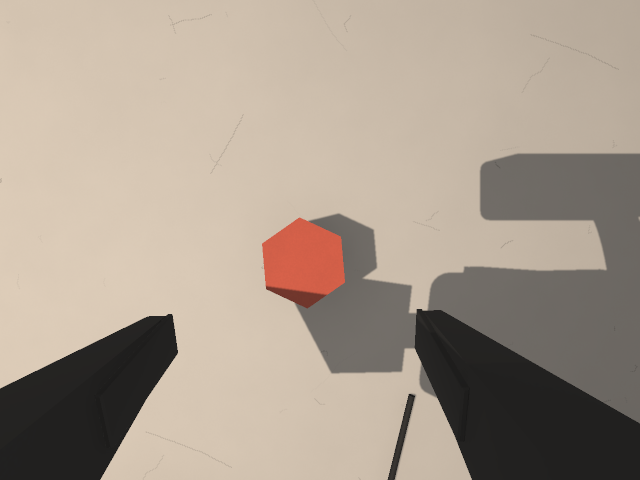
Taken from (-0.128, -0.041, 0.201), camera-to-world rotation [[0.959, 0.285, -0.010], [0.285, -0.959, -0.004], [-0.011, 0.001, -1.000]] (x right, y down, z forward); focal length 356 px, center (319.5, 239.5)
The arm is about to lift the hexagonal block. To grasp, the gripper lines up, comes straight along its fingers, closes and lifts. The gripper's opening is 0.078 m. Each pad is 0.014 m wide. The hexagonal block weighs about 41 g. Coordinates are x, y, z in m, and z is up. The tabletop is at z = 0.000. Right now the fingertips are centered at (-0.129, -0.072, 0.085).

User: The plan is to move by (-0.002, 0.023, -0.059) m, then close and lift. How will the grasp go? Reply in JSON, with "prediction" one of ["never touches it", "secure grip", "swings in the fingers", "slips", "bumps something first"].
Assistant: {"prediction": "secure grip"}

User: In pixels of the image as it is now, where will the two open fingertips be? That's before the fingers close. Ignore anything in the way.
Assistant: (235, 256) and (393, 252)

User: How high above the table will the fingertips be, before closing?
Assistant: 0.026 m
